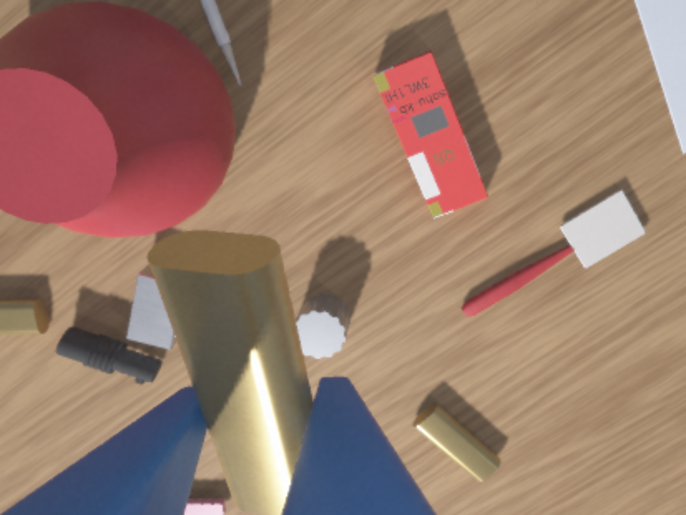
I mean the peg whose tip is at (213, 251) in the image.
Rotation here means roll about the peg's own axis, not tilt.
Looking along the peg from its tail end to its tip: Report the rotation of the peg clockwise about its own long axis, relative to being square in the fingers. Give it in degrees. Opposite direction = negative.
-16
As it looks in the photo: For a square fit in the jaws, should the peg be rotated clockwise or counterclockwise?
Counterclockwise
